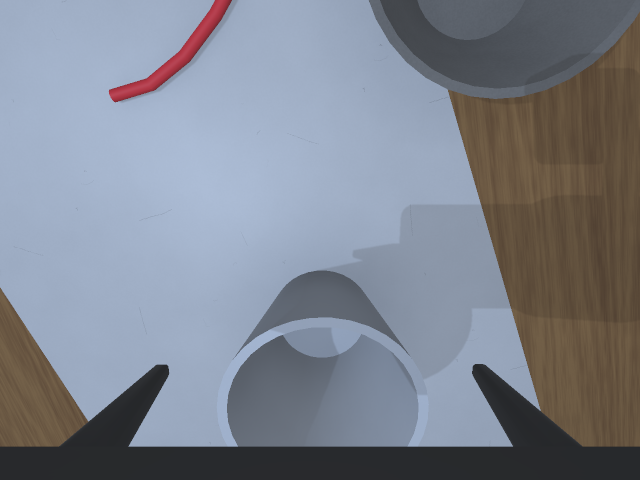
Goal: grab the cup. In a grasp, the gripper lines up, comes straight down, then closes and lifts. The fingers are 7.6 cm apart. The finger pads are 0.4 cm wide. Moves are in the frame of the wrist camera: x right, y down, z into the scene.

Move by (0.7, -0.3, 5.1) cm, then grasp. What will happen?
It slips out as the fingers close.

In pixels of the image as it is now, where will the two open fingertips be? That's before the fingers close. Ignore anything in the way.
(237, 318) and (438, 318)

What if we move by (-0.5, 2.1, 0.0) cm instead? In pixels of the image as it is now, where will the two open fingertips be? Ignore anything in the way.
(149, 453) and (453, 453)

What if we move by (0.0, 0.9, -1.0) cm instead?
(151, 422) and (489, 422)

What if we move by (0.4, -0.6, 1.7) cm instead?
(205, 329) and (465, 329)
